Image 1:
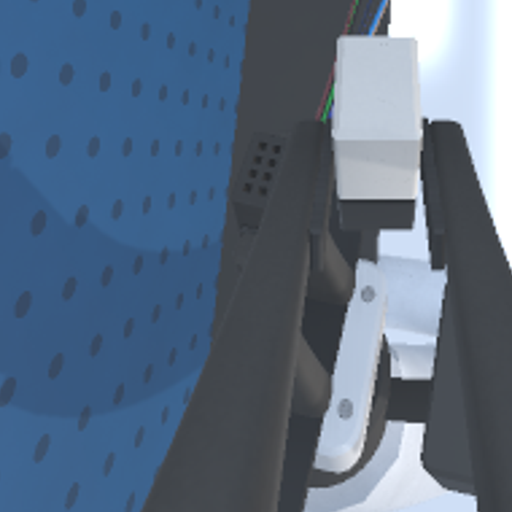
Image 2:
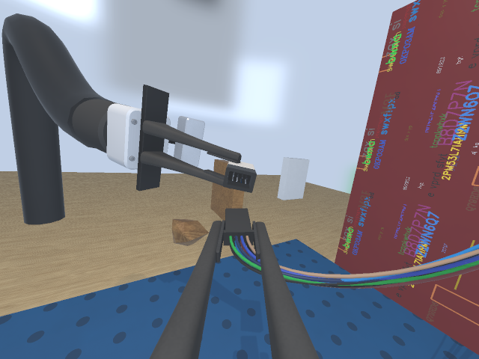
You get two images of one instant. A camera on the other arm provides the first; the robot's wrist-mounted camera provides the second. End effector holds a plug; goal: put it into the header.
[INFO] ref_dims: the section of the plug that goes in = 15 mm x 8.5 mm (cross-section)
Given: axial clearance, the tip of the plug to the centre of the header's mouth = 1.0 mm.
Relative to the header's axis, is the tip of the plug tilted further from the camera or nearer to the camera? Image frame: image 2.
Nearer
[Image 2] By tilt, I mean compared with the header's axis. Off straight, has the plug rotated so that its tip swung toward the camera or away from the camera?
Toward the camera
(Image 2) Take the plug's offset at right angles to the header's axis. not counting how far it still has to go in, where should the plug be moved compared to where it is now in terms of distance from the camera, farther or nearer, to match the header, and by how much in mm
nearer, 23.3 mm
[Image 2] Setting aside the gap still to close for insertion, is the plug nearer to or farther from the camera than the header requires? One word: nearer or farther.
farther
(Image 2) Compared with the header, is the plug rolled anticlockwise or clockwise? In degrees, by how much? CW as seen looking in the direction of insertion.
11° anticlockwise
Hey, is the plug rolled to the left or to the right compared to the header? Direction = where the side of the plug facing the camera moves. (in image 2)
Left
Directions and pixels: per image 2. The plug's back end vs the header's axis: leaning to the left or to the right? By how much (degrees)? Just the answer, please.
4° right
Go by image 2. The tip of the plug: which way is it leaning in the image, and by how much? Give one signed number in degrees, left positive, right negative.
4°
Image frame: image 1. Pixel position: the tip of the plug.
(262, 168)
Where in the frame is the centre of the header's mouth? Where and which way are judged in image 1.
(377, 179)
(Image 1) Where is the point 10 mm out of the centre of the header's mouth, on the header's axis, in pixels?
(377, 203)
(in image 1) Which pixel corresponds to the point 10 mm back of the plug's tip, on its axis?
(265, 187)
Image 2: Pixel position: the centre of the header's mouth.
(239, 180)
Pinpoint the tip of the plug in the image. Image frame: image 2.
(236, 213)
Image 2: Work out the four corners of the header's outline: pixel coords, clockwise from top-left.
(229, 170), (253, 176), (249, 189), (226, 184)
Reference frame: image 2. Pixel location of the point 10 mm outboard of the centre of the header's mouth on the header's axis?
(239, 184)
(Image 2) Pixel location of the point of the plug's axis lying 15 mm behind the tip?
(237, 226)
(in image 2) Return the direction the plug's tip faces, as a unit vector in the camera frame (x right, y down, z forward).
[-0.06, -0.36, 0.93]
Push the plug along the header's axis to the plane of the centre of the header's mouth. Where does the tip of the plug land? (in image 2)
(236, 212)
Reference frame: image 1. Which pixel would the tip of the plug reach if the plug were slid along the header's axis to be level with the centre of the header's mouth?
(261, 165)
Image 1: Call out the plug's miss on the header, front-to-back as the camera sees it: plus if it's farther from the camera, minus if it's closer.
+7.3 mm
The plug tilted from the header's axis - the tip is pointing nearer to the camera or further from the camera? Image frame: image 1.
Nearer
